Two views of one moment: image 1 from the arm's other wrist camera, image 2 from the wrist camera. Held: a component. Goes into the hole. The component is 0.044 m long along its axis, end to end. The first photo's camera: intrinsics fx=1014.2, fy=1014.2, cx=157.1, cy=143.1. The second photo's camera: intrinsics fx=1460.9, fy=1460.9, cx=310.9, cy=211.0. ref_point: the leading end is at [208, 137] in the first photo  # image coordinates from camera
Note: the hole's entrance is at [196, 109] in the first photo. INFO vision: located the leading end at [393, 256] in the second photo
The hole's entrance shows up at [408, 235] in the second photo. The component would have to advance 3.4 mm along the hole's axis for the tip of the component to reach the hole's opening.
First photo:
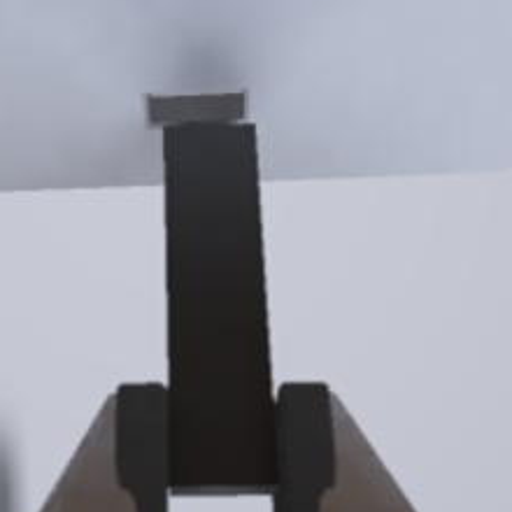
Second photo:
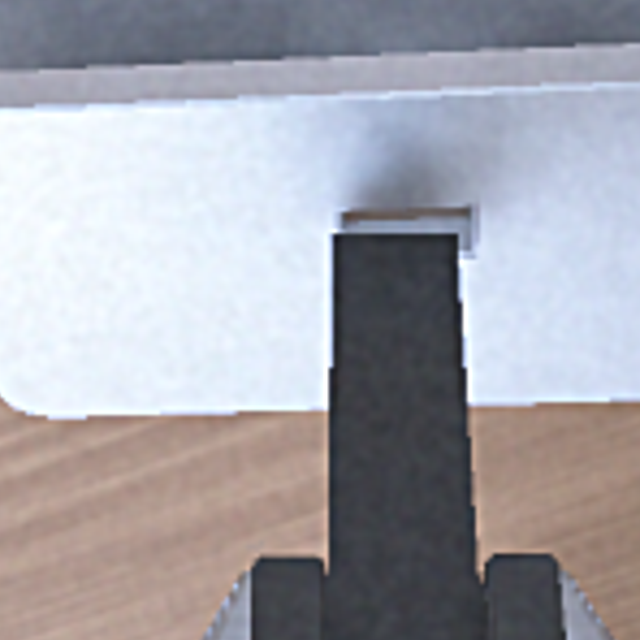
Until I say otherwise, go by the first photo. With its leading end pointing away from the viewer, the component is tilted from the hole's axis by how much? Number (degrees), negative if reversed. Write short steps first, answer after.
If it were straight, the component would be seen about 58° from end-on
It's seen about 62° from end-on
Its back end leans 62 - 58 = 4° away from the viewer, so its leading end points toward the viewer
So: -4
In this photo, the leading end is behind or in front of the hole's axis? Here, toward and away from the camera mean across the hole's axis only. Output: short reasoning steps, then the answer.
The first photo: leading end at [208, 137], hole at [196, 109]
The second photo: leading end at [393, 256], hole at [408, 235]
Let g be the gap along the axis, d the offset away from the first photo's camera, and s the offset to the right in the first photo
s ≈ 1.5 mm
In the first photo it looks 3.7 mm out along the axis: 0.84 g + 0.55 d = 3.7
In the second photo it looks 1.9 mm out along the axis: 0.8 g - 0.59 d - 0.01 s = 1.9
Solving: g = 3.5 mm, d = 1.4 mm
So: Behind
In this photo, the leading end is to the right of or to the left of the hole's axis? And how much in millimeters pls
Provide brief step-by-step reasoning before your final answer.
Leading end at [208, 137], hole at [196, 109]
Gap along the axis ≈ 3.4 mm
Pushed straight in, it lands at [207, 114]
Its miss has a component of 11.4 px to the right
Scale that way ≈ 7.61 px/mm
Offset = 11.4 / 7.61 = 1.5 mm
So: Right, 1.5 mm
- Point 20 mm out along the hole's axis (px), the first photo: [200, 248]
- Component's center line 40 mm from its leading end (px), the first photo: [221, 452]
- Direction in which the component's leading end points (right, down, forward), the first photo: [-0.01, -0.88, 0.47]
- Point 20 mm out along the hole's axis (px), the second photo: [414, 415]
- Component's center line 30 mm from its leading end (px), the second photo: [400, 539]
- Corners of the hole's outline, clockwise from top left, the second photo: [340, 214], [473, 209], [472, 256], [345, 260]
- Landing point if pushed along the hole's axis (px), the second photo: [392, 227]
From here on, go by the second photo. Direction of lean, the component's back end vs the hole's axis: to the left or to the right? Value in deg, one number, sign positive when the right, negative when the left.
0
